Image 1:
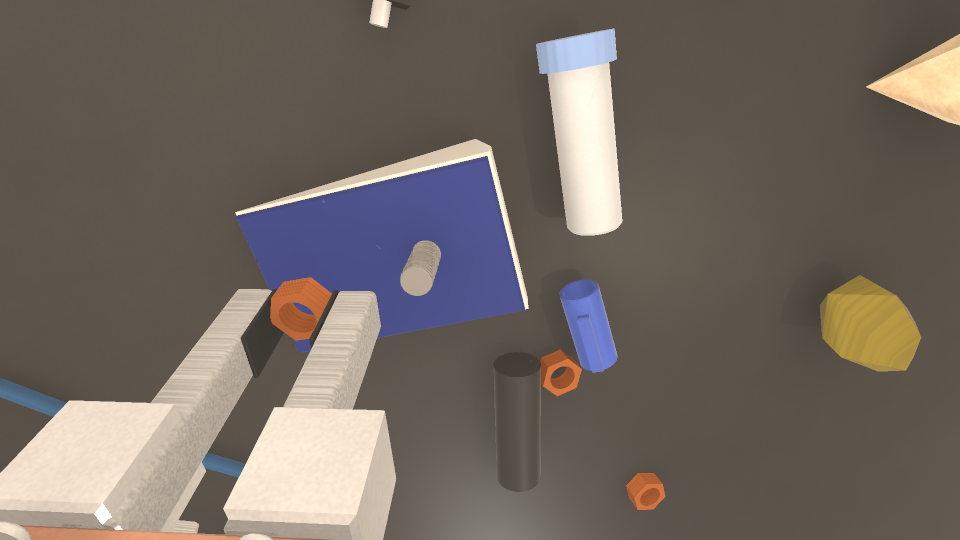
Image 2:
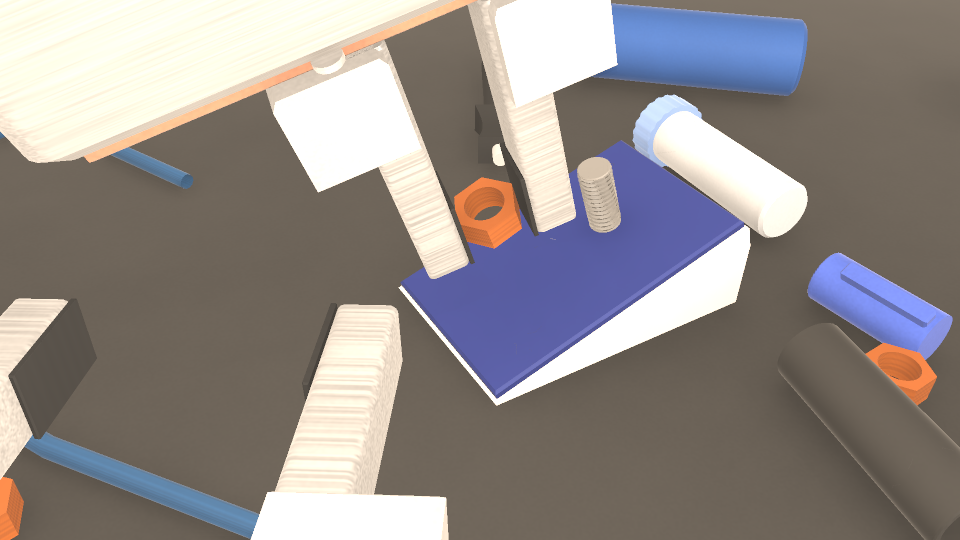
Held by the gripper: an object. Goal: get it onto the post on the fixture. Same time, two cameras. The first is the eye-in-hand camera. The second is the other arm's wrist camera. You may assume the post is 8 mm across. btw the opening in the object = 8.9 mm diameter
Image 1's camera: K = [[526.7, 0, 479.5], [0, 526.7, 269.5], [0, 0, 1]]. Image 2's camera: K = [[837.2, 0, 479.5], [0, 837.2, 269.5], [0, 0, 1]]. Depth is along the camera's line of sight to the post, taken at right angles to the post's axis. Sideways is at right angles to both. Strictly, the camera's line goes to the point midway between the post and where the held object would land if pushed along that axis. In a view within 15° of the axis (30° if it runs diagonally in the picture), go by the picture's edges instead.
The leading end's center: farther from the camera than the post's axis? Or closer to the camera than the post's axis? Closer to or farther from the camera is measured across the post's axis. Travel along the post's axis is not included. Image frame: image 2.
closer

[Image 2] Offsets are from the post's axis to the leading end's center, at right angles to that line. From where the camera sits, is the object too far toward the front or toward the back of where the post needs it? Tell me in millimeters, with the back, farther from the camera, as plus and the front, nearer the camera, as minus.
-9.8 mm

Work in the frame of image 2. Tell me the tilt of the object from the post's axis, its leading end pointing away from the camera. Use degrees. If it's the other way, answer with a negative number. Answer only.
+9

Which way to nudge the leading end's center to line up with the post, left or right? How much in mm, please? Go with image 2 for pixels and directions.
right, 24.8 mm
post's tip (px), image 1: (415, 282)
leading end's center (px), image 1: (308, 300)
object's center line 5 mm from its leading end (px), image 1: (300, 312)
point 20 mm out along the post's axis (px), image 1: (399, 325)
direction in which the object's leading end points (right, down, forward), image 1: [0.11, -0.54, 0.83]
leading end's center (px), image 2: (492, 222)
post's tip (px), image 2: (593, 167)
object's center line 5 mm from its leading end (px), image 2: (486, 208)
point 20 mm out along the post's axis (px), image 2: (578, 96)
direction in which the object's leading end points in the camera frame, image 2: [0.26, 0.54, 0.80]
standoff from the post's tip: 1.4 mm
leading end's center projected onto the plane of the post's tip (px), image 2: (493, 226)
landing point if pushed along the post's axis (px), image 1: (310, 297)

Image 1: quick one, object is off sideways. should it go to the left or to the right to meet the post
to the right

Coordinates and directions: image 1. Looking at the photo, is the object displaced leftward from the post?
Yes
